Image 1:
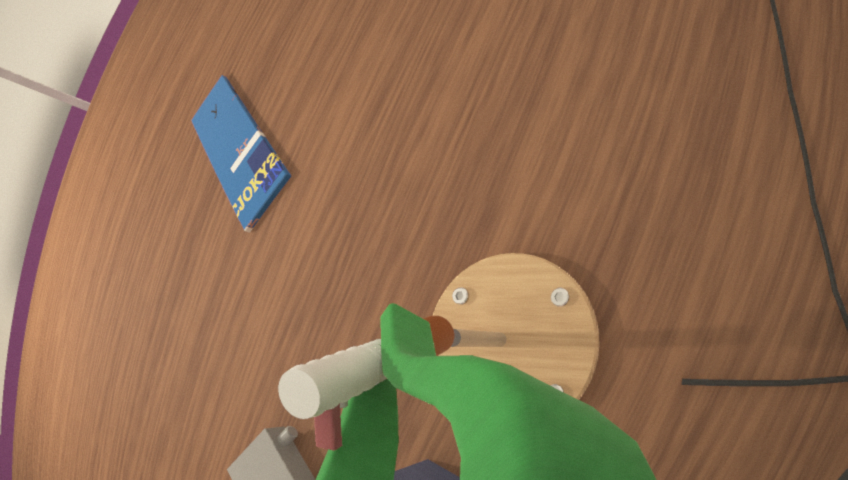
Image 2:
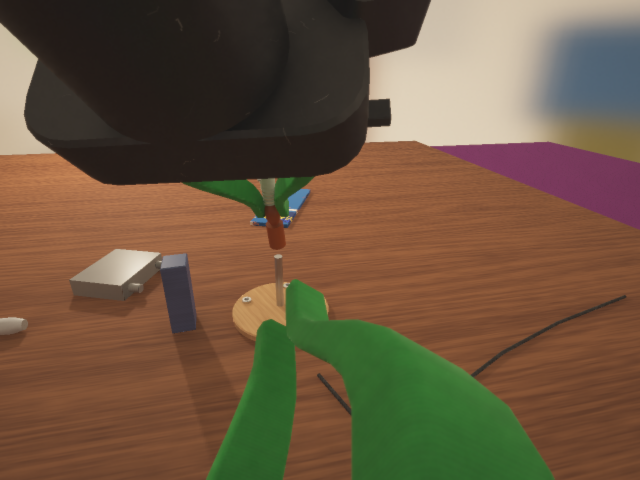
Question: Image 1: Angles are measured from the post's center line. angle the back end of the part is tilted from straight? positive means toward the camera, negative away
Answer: +8°
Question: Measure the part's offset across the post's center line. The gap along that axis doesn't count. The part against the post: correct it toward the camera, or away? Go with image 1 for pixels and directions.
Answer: toward the camera
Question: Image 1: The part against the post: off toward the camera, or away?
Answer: away
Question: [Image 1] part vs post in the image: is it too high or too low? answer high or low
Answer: high
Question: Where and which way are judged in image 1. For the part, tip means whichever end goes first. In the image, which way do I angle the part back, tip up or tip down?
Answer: Tip down
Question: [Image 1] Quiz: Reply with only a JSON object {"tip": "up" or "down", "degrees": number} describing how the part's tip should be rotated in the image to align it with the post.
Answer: {"tip": "down", "degrees": 11}
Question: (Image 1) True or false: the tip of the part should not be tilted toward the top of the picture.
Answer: True
